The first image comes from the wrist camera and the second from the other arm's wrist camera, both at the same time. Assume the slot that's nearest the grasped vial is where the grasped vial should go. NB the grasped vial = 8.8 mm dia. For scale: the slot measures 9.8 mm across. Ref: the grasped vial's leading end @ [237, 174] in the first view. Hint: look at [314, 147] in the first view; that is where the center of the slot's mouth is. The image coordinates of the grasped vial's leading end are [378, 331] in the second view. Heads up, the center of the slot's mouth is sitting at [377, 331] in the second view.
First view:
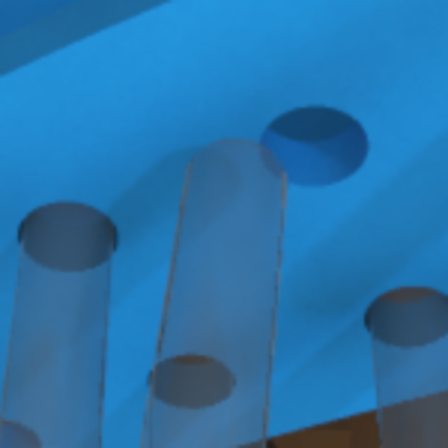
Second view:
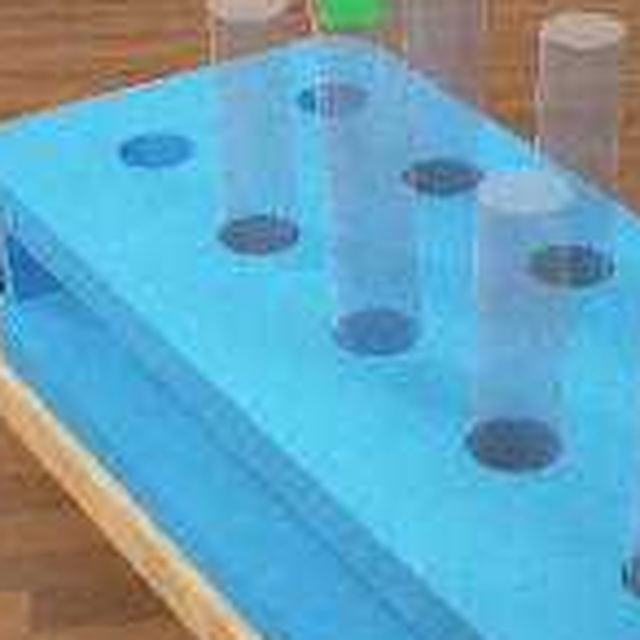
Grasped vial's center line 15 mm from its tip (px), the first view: [222, 292]
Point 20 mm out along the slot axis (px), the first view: [328, 311]
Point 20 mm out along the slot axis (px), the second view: [375, 164]
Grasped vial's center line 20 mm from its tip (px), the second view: [367, 168]
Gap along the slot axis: 4 mm
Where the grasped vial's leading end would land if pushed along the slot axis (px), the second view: [378, 366]
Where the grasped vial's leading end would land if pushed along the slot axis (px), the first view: [236, 142]

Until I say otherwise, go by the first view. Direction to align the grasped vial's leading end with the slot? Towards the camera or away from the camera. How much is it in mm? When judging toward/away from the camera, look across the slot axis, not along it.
1 mm away

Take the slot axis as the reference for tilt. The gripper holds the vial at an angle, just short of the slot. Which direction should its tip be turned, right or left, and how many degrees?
Left, 5 degrees

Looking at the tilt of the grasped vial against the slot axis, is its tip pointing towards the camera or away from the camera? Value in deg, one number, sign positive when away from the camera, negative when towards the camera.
4

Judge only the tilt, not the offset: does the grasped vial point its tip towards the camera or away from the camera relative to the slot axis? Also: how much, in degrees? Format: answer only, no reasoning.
4° away

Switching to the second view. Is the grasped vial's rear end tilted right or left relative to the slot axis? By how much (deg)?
3° left

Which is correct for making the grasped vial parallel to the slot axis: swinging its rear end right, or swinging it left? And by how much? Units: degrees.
3° right
